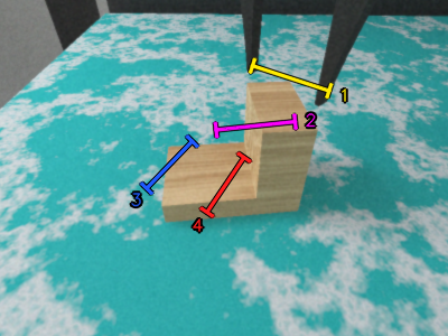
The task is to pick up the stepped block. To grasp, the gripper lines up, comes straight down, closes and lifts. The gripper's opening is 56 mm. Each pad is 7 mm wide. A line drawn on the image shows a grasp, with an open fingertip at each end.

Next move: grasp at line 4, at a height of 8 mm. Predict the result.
A finger hits the stepped block on the way in.
